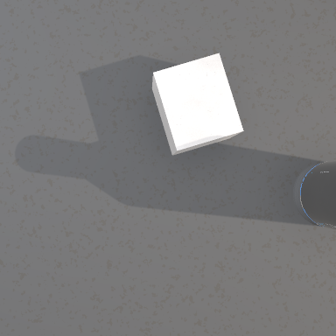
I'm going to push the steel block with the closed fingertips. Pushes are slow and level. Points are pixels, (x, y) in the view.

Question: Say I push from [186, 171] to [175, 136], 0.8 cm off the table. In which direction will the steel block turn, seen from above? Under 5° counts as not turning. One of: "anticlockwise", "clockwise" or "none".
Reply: clockwise
